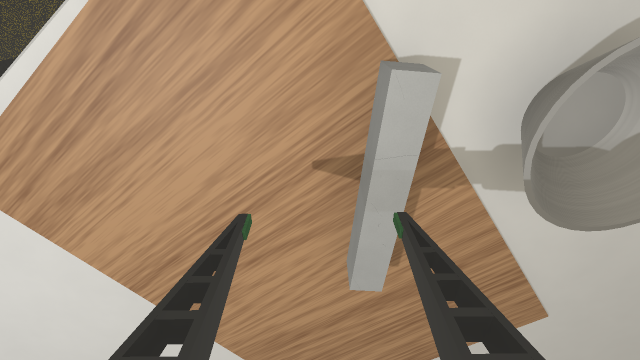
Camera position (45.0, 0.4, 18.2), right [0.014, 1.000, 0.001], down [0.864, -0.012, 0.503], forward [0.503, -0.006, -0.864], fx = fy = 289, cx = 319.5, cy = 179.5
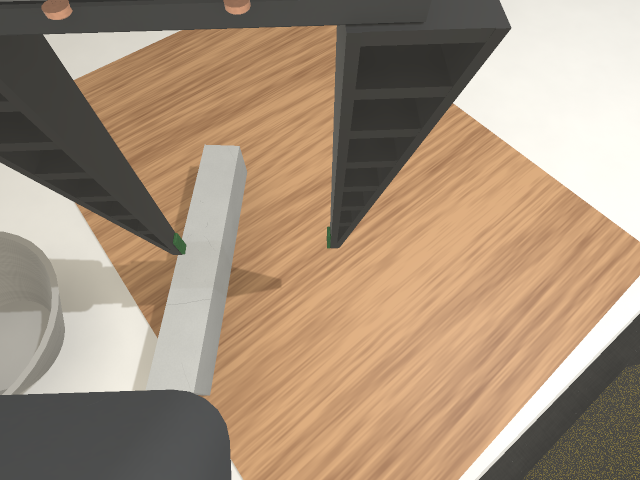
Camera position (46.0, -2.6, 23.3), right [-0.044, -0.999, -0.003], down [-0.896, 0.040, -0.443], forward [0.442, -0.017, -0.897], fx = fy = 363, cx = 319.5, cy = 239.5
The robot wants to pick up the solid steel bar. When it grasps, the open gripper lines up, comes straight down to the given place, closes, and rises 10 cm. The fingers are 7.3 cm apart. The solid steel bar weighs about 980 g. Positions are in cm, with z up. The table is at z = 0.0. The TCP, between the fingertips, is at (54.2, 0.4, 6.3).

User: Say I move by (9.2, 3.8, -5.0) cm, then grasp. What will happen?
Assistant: It swings in the fingers, since they grip too far from its center of mass.
